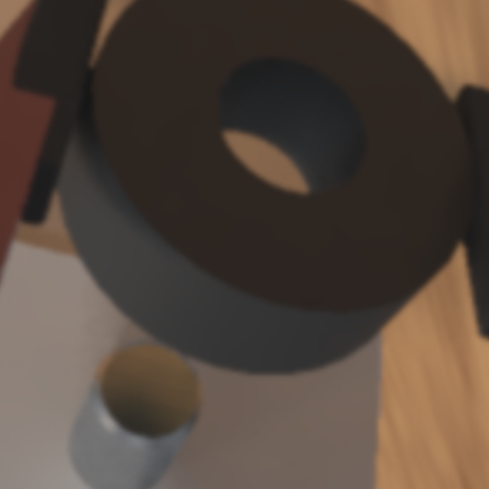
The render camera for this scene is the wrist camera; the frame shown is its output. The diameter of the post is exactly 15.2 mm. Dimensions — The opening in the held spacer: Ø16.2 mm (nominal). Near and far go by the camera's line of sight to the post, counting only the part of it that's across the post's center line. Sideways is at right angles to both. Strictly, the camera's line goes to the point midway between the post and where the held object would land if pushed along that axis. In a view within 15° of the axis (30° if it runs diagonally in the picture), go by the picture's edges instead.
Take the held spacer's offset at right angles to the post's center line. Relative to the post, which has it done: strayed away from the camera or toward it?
away
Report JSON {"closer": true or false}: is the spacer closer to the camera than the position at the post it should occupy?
{"closer": false}
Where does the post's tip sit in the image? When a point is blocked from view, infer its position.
[149, 389]
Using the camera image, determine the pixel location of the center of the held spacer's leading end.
[243, 195]
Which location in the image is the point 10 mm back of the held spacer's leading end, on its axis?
[277, 144]
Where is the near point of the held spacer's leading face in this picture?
[164, 346]
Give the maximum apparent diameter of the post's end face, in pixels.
99 px
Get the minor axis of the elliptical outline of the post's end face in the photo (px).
92 px
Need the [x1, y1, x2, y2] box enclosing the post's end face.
[100, 344, 197, 438]
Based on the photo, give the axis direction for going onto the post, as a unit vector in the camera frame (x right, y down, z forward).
[-0.31, 0.64, 0.70]
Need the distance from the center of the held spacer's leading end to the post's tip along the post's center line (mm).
46.4 mm
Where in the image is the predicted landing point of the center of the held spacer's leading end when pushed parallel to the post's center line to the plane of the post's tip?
[149, 378]
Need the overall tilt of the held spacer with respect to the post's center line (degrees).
5 degrees
